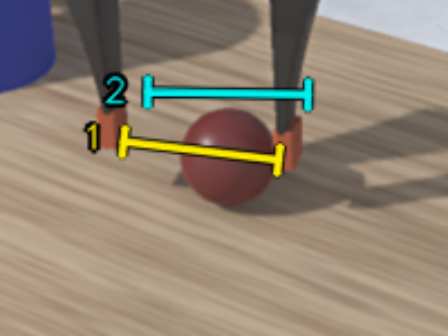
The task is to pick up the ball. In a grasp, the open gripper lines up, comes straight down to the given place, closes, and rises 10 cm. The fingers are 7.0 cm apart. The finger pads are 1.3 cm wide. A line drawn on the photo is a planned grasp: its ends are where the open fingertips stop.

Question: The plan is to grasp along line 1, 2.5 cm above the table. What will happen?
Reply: It's held firmly, and lifts cleanly.
